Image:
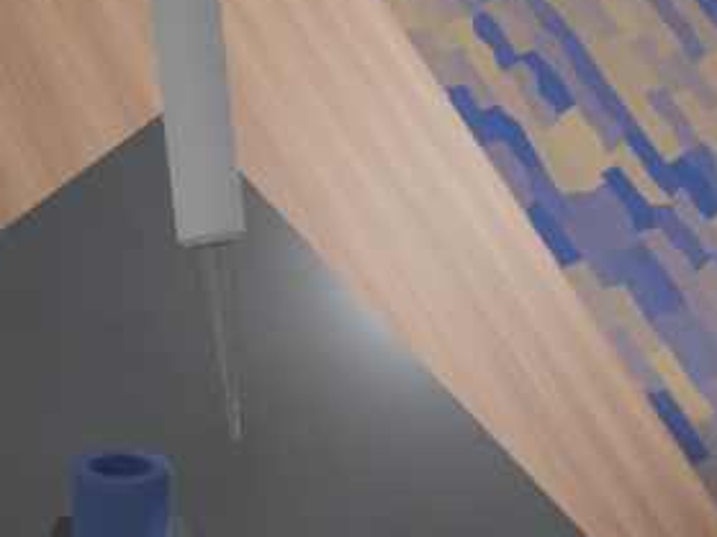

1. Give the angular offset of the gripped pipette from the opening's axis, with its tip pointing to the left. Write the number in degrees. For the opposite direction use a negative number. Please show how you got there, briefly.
Tip at (234, 440)
50 mm back along its center line: (192, 69)
If it were straight, that would be at (256, 48)
The difference has a component of 59.9 px to the left
At about 7.88 px/mm, that's 59.9 / 7.88 = 7.6 mm
Its tail end leans asin(7.6 / 50) = 9° that way, so its tip points to the right
So: -9

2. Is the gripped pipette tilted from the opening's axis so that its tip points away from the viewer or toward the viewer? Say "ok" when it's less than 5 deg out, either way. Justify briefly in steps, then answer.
If it were straight, the gripped pipette would be seen about 72° from end-on
It's seen about 83° from end-on
Its tail end leans 83 - 72 = 11° away from the viewer, so its tip points toward the viewer
So: Toward

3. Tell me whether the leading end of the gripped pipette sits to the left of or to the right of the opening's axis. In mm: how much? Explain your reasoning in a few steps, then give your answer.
Tip at (234, 440), opening at (120, 465)
Gap along the axis ≈ 5.3 mm
Pushed straight in, it lands at (232, 474)
Its miss has a component of 111.9 px to the right
Scale that way ≈ 6.68 px/mm
Offset = 111.9 / 6.68 = 16.8 mm
So: Right, 16.8 mm

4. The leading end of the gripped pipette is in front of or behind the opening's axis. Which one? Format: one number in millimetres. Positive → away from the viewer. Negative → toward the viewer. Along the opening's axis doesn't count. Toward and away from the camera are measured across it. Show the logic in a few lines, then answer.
Tip at (234, 440), opening at (120, 465)
Gap along the axis ≈ 5.3 mm
Pushed straight in, it lands at (232, 474)
Its miss has a component of 6.7 px toward the viewer
Scale that way ≈ 2.28 px/mm
Offset = 6.7 / 2.28 = 2.9 mm
So: -2.9
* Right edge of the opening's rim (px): (153, 466)
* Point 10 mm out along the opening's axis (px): (120, 401)
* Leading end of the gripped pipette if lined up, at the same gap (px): (120, 432)
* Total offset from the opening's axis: 17.0 mm
